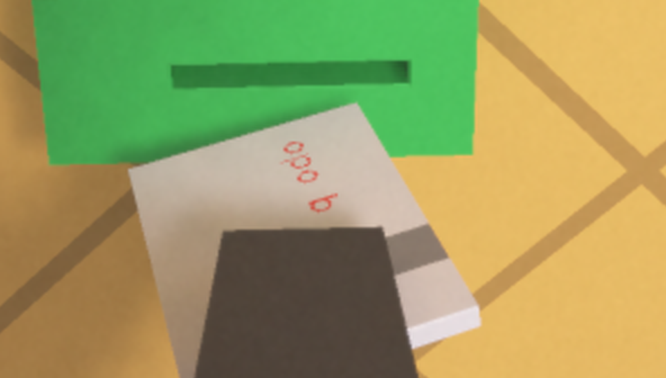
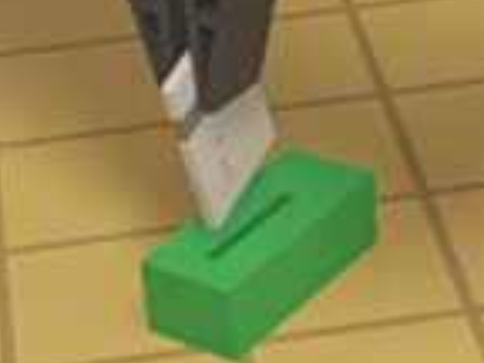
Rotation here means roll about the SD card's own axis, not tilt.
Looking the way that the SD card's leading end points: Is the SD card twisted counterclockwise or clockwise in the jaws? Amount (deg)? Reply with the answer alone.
8° counterclockwise

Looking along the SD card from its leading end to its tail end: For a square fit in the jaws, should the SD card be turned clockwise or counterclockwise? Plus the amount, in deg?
8° counterclockwise
